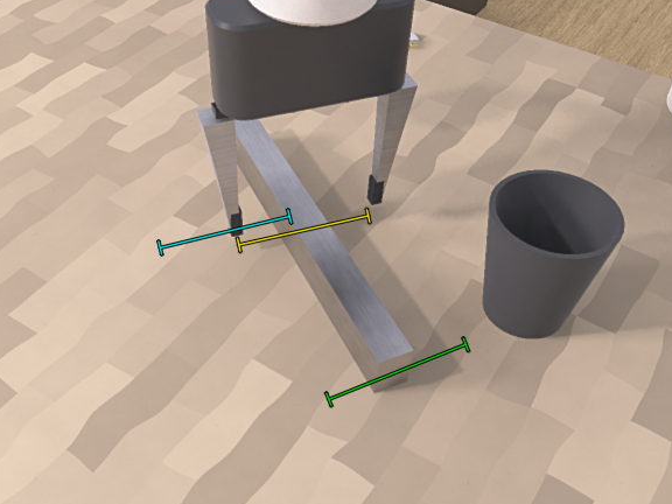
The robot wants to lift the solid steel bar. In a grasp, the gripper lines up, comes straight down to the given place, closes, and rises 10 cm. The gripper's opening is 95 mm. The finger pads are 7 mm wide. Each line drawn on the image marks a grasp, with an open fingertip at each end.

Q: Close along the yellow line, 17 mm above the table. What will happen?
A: It's held firmly, and lifts cleanly.
